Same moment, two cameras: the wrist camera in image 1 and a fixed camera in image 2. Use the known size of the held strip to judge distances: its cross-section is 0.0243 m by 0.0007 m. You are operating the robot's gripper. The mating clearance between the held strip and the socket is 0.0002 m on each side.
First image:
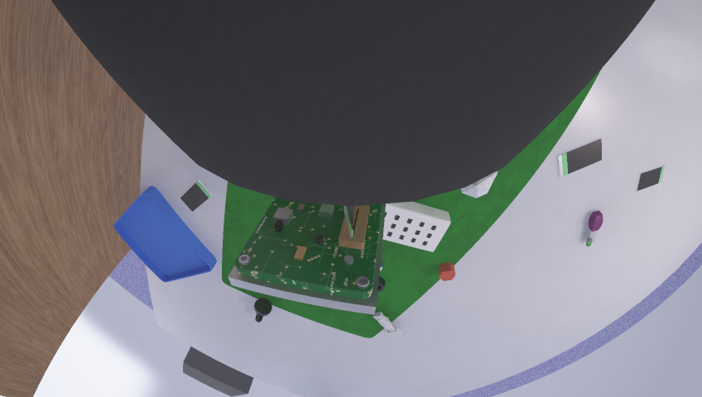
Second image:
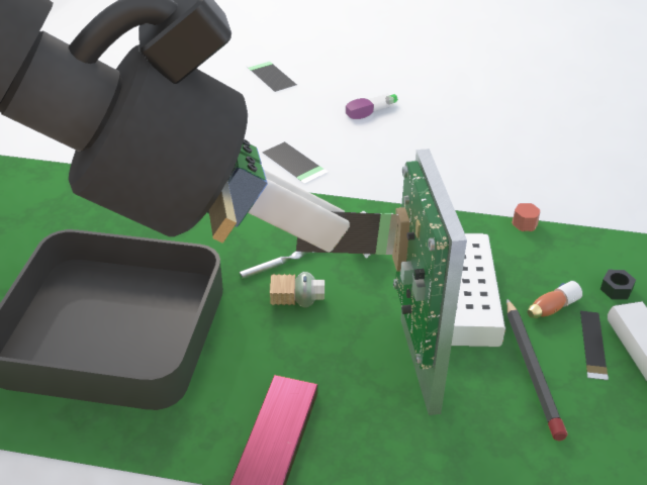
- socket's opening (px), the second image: (396, 240)
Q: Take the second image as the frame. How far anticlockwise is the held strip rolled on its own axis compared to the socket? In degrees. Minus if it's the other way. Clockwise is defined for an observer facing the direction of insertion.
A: 20
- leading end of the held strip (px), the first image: (347, 224)
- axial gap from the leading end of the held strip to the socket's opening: 0.20 cm
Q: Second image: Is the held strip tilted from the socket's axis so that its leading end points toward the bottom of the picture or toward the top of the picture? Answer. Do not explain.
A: down
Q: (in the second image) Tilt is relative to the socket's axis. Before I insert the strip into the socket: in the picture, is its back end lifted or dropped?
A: Lifted
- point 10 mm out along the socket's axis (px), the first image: (356, 206)
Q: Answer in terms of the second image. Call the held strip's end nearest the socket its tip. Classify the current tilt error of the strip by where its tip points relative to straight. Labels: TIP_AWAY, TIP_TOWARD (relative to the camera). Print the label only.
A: TIP_AWAY
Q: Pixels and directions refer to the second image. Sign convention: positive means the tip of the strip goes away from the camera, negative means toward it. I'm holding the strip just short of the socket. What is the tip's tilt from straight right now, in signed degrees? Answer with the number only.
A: 6
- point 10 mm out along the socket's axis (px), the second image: (379, 241)
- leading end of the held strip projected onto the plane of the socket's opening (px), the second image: (398, 234)
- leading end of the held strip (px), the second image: (395, 234)
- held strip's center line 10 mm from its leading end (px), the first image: (348, 212)
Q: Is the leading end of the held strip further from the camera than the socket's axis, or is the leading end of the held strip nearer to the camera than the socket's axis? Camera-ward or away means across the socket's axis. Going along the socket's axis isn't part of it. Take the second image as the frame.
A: nearer
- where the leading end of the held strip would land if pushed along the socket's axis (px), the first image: (347, 227)
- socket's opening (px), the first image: (355, 219)
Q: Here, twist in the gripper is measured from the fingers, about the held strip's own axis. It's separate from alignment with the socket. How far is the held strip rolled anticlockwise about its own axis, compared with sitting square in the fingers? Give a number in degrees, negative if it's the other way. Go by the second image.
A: 11
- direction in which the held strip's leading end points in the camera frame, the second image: [0.98, 0.03, 0.21]
